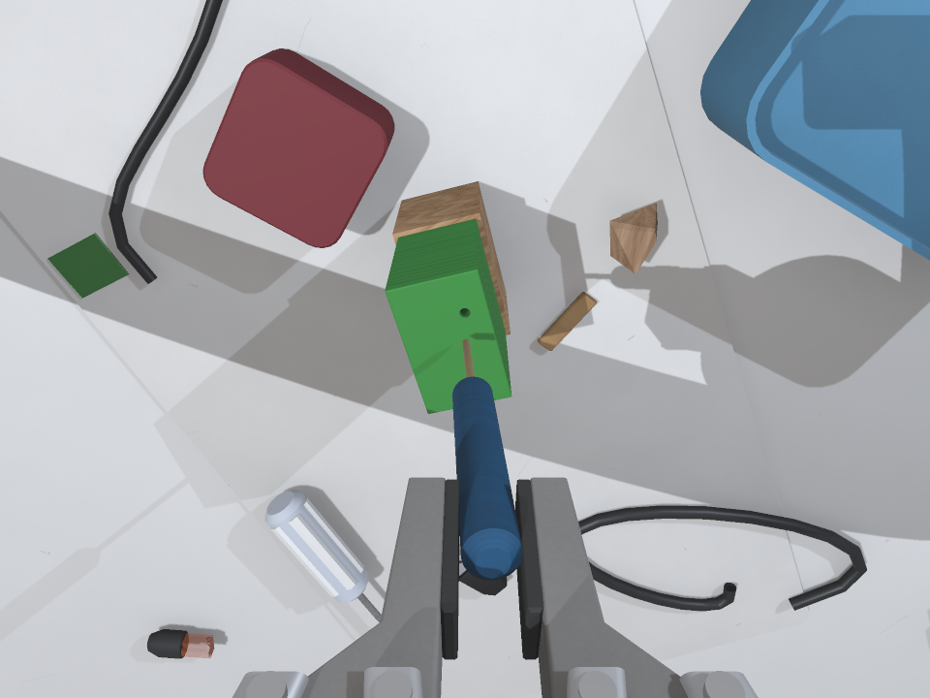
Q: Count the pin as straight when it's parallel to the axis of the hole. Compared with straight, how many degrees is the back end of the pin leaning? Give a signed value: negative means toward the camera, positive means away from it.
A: -10°
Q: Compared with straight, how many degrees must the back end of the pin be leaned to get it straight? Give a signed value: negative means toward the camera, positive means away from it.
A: +10°
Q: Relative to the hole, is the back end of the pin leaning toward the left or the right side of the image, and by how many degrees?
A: Toward the right side, 3 degrees
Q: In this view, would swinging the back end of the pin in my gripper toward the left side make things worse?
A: No
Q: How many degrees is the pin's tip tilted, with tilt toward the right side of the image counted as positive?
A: -3°
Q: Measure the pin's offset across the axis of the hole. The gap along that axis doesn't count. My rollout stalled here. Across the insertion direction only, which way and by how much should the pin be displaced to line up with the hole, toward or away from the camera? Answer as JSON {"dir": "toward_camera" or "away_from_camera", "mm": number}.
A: {"dir": "toward_camera", "mm": 7.0}
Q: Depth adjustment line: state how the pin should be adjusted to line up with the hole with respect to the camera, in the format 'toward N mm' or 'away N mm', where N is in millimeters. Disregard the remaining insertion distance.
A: toward 7.0 mm
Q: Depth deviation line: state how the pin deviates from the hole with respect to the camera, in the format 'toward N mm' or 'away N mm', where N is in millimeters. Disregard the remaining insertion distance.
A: away 7.0 mm
